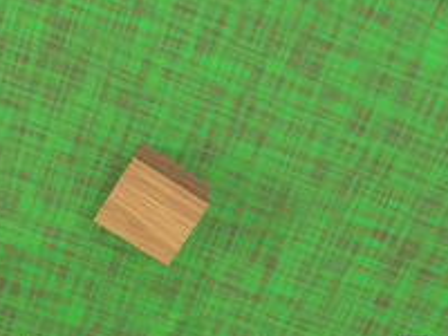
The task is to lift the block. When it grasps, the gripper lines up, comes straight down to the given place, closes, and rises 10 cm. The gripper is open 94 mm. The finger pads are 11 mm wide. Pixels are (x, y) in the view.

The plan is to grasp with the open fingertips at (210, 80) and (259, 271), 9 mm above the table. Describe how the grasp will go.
The fingers miss it, and close on air.
